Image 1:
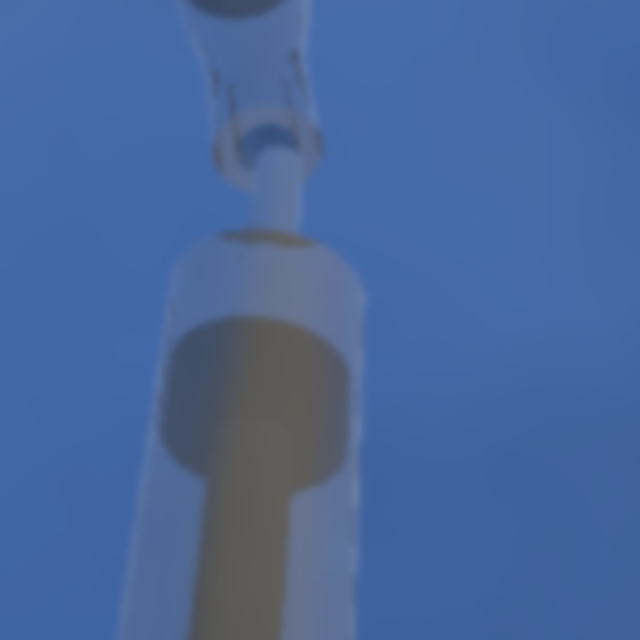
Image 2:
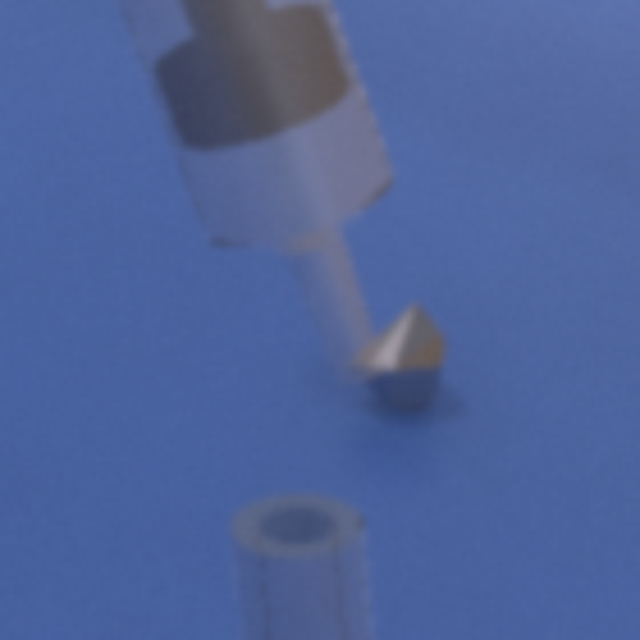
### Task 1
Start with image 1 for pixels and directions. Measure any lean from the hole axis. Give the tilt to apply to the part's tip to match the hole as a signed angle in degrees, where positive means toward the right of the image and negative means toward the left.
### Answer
-11°
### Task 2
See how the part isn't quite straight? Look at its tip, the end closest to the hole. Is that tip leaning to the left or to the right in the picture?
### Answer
Right
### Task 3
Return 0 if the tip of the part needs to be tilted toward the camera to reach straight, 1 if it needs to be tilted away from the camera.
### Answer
1
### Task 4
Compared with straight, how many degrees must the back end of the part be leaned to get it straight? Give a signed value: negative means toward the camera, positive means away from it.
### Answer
-11°
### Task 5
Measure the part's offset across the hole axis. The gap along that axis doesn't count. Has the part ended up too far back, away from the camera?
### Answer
No
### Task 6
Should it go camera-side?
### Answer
No.
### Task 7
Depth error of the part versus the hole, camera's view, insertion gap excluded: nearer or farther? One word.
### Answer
nearer
